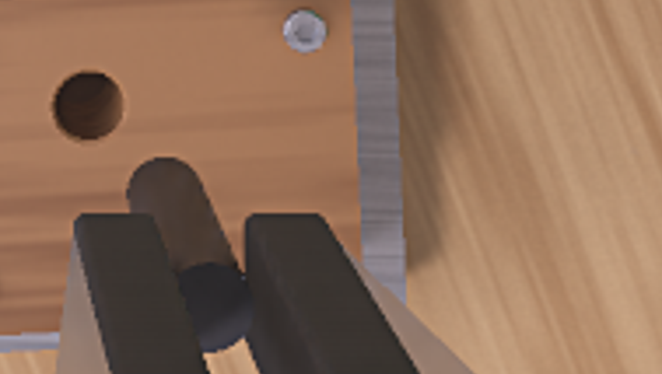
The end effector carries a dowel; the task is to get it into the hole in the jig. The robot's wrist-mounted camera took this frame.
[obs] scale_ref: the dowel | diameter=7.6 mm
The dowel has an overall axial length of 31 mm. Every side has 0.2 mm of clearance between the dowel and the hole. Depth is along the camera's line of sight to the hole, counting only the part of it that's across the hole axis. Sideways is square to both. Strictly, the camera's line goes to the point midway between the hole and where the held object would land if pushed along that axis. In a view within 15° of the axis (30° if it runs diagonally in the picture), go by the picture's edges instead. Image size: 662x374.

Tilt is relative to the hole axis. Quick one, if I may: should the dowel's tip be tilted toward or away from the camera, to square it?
Toward
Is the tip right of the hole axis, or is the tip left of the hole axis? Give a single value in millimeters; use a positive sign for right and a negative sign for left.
3.9
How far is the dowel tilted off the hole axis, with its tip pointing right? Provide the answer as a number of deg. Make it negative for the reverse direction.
1
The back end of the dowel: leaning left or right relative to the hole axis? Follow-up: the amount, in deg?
1° left
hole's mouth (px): (89, 106)
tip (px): (164, 194)
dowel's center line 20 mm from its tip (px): (191, 262)
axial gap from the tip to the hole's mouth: 31.4 mm
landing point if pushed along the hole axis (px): (125, 103)
